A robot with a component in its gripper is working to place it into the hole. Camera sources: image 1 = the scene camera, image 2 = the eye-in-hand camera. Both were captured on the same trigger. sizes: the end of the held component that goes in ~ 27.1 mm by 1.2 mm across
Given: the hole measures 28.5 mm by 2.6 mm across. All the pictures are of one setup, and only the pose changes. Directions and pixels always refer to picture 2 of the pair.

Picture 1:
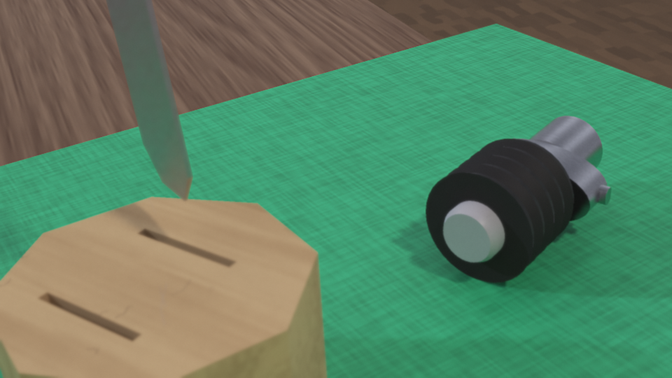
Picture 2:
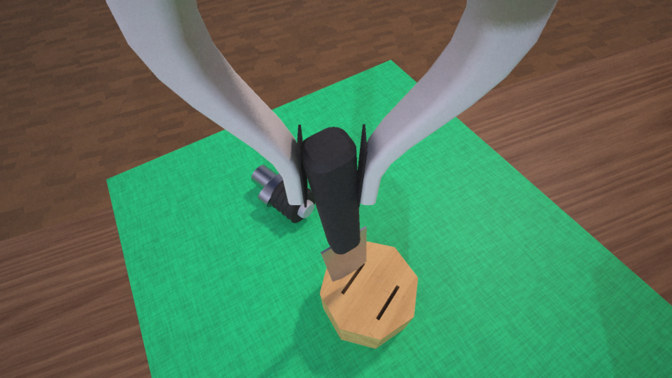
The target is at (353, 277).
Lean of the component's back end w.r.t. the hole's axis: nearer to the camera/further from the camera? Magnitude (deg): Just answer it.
nearer, 5°
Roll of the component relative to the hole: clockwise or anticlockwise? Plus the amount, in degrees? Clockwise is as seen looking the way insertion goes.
clockwise, 24°
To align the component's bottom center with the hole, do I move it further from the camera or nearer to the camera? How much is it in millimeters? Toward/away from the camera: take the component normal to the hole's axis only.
further, 1 mm
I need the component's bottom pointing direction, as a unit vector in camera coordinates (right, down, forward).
[0.10, 0.48, 0.87]

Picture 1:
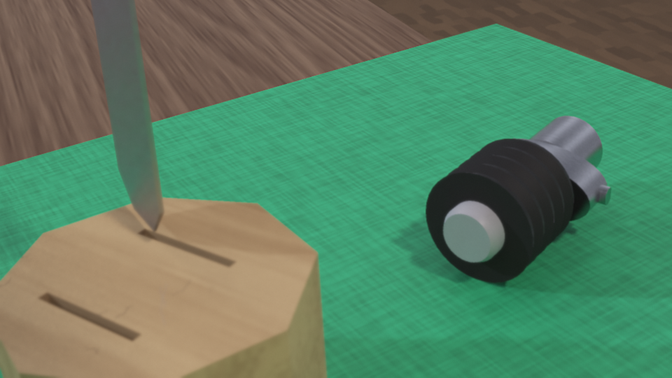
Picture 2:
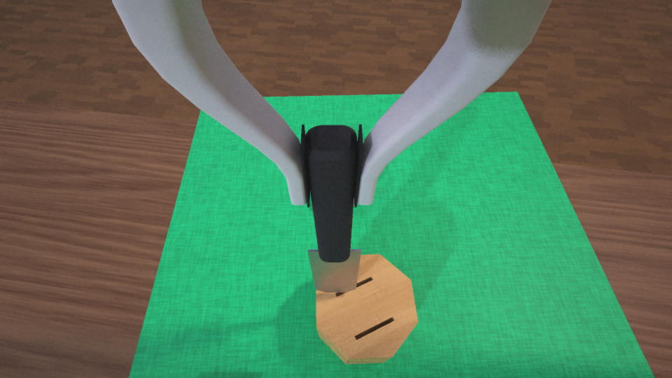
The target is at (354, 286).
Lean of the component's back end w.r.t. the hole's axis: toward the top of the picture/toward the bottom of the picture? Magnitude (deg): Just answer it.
up, 2°
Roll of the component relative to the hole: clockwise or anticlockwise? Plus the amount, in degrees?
clockwise, 25°
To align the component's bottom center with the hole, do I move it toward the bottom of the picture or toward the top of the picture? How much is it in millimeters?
up, 4 mm
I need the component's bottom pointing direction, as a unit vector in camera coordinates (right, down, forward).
[0.02, 0.57, 0.82]

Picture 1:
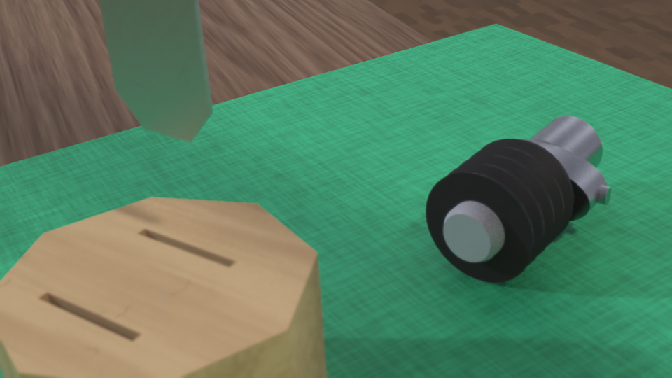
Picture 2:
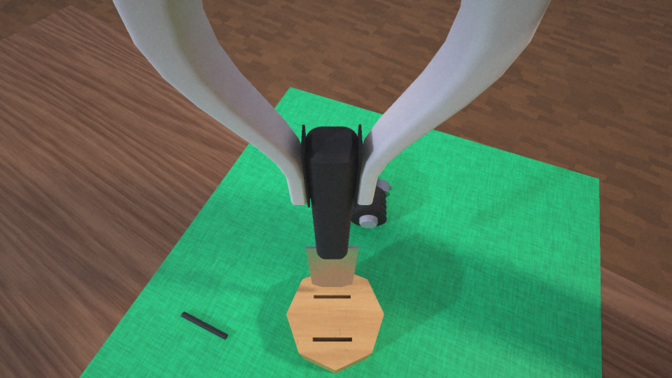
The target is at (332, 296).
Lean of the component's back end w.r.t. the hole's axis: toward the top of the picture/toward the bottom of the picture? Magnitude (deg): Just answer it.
0°
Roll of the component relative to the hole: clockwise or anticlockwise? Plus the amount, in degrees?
0°
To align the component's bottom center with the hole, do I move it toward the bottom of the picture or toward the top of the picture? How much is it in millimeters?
0 mm
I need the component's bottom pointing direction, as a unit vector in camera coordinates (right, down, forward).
[0.01, 0.54, 0.84]

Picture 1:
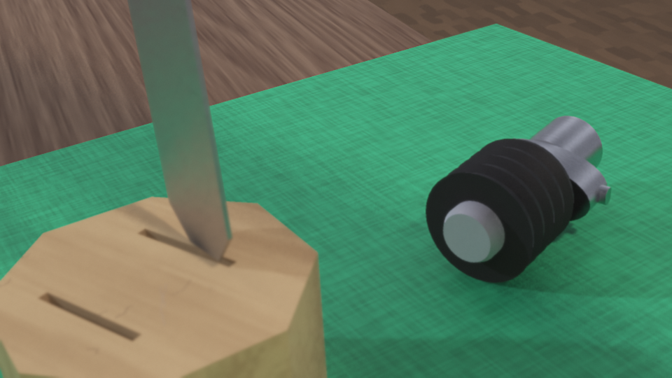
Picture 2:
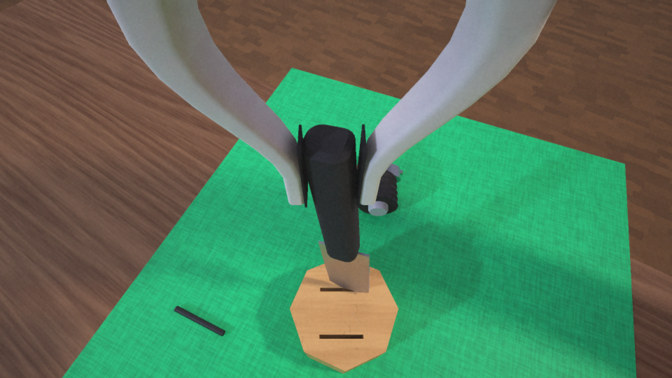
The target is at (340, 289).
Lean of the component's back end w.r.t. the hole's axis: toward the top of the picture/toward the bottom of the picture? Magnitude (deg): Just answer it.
up, 2°
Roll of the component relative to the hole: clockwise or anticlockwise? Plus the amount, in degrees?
clockwise, 19°
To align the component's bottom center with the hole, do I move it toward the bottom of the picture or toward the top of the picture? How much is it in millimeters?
0 mm
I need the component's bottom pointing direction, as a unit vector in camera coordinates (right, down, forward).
[0.09, 0.55, 0.83]

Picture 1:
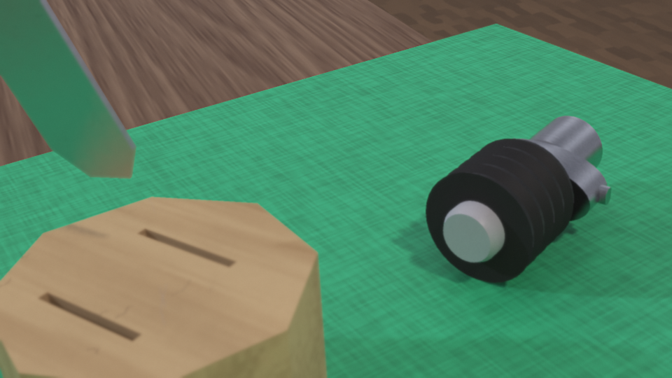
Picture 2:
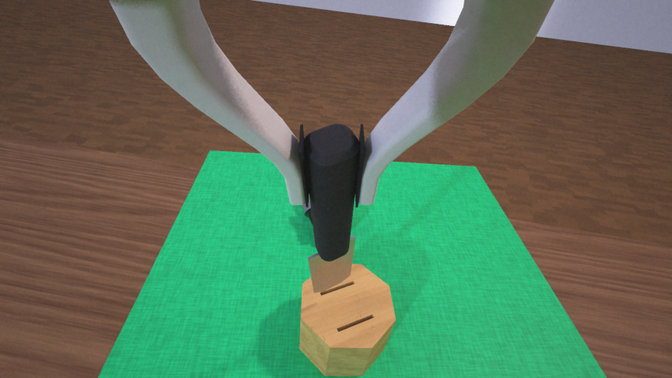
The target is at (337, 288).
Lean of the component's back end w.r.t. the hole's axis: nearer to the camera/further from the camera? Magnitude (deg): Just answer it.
nearer, 19°
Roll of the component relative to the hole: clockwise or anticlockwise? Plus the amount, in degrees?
anticlockwise, 3°
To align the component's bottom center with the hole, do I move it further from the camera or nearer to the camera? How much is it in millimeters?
further, 13 mm
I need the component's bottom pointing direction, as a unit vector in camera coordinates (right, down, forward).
[0.01, 0.54, 0.84]
